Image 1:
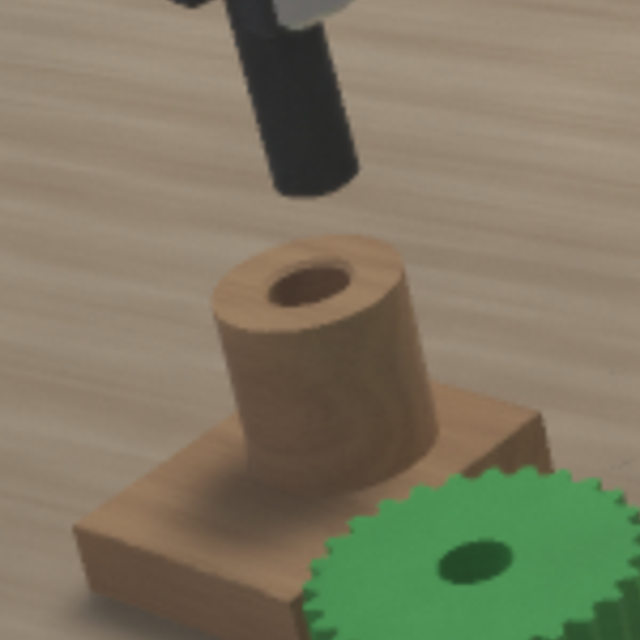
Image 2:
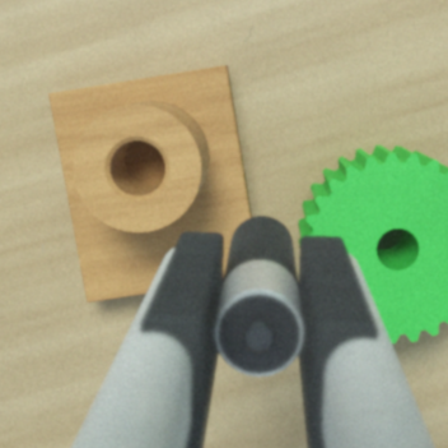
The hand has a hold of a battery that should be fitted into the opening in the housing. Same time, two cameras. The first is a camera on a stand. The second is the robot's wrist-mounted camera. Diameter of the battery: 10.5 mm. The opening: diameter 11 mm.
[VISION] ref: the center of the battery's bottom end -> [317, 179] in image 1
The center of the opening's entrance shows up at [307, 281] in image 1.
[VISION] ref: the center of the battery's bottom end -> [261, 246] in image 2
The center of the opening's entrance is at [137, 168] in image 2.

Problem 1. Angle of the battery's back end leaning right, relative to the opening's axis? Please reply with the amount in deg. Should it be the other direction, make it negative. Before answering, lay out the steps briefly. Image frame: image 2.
Tip at [261, 246]
30 mm back along its center line: [260, 298]
If it were straight, that would be at [260, 291]
The difference has a component of 0.1 px right
At about 7.6 px/mm, that's 0.1 / 7.6 = 0.0 mm
Its back end leans asin(0.0 / 30) = 0° that way
So: 0

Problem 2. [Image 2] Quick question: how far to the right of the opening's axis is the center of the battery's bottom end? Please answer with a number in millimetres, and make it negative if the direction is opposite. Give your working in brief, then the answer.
Tip at [261, 246], opening at [137, 168]
Gap along the axis ≈ 26.3 mm
Pushed straight in, it lands at [262, 219]
Its miss has a component of 125.3 px right
Scale that way ≈ 5.08 px/mm
Offset = 125.3 / 5.08 = 24.7 mm
So: 24.7

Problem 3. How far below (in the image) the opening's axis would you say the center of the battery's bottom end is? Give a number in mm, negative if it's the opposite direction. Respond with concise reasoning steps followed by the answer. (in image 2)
Tip at [261, 246], opening at [137, 168]
Gap along the axis ≈ 26.3 mm
Pushed straight in, it lands at [262, 219]
Its miss has a component of 51.1 px toward the bottom of the picture
Scale that way ≈ 5.05 px/mm
Offset = 51.1 / 5.05 = 10.1 mm
So: 10.1

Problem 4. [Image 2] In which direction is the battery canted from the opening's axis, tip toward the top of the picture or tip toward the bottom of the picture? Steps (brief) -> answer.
Tip at [261, 246]
30 mm back along its center line: [260, 298]
If it were straight, that would be at [260, 291]
The difference has a component of 7.9 px toward the bottom of the picture
At about 7.45 px/mm, that's 7.9 / 7.45 = 1.1 mm
Its back end leans asin(1.1 / 30) = 2° that way, so its tip points toward the top of the picture
So: up

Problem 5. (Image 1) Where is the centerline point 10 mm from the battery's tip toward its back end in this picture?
[298, 105]

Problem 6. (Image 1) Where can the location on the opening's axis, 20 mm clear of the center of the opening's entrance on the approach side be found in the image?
[274, 144]

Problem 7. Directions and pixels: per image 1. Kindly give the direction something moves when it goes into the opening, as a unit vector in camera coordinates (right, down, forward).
[0.18, 0.89, 0.42]

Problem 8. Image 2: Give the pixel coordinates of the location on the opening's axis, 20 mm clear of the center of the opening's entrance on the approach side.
[119, 181]

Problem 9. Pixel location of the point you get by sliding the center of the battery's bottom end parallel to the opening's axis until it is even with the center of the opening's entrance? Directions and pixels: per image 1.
[361, 369]
